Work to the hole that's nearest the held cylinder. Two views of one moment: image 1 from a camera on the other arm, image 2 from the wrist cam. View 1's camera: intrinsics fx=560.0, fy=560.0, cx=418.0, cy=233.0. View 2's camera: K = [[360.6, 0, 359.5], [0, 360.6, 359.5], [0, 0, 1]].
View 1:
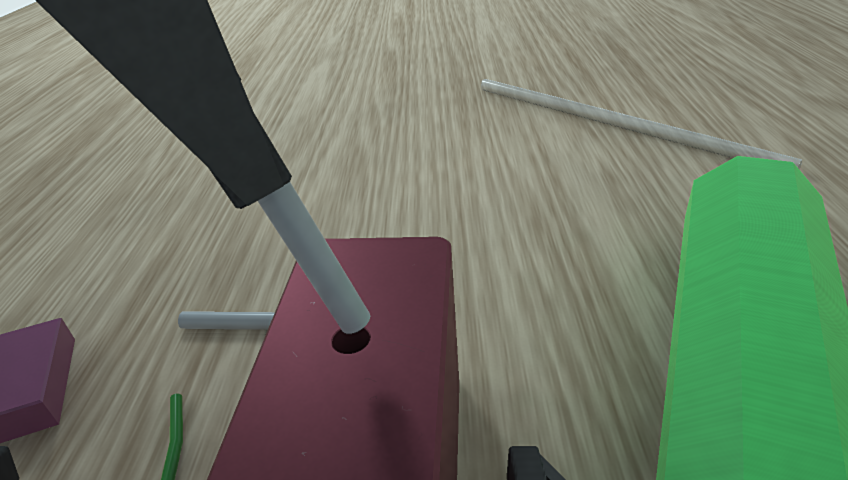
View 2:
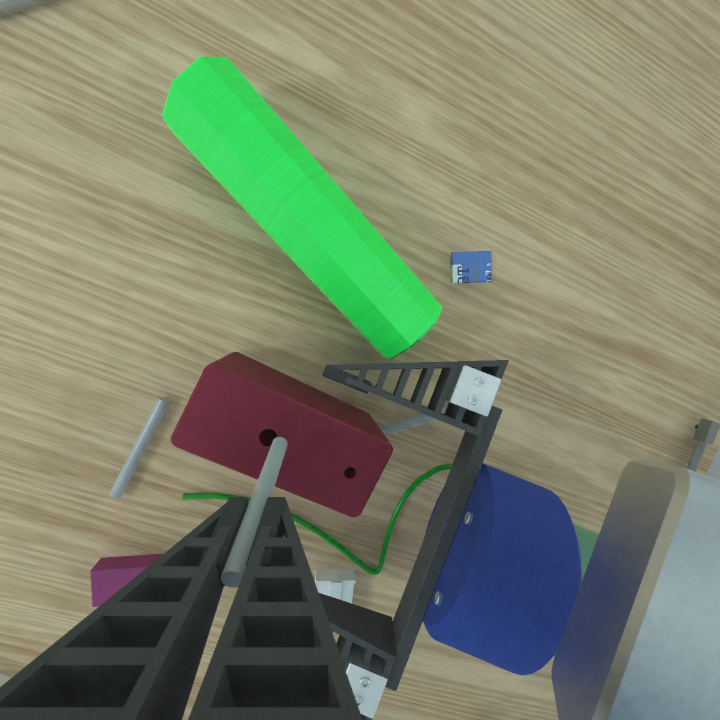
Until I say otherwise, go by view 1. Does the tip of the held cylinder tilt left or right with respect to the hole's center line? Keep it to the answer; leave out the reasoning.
right
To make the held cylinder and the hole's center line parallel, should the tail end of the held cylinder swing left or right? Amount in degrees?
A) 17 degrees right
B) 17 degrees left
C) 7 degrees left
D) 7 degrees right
A
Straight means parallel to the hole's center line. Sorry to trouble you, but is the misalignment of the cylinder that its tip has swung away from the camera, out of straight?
No
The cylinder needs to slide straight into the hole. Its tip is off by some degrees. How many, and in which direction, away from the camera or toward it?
7 degrees, toward the camera.
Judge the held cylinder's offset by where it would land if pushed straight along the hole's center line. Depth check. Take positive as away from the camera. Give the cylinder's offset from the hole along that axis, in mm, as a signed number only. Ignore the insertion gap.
-5.0
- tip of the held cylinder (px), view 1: (355, 321)
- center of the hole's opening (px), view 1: (350, 338)
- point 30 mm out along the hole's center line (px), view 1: (322, 209)
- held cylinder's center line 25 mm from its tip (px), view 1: (285, 209)
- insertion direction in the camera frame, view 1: [0.08, 0.81, 0.58]
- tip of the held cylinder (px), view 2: (280, 443)
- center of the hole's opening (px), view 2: (268, 438)
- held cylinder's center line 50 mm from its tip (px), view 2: (239, 559)
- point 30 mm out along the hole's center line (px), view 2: (259, 468)
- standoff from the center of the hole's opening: 8.9 mm
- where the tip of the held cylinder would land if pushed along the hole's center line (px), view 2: (281, 435)
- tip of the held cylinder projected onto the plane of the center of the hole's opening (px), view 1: (362, 355)
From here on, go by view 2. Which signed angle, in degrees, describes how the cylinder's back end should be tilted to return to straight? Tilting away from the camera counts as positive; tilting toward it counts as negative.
-17°
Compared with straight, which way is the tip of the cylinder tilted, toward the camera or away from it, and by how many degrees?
Toward the camera, 17°
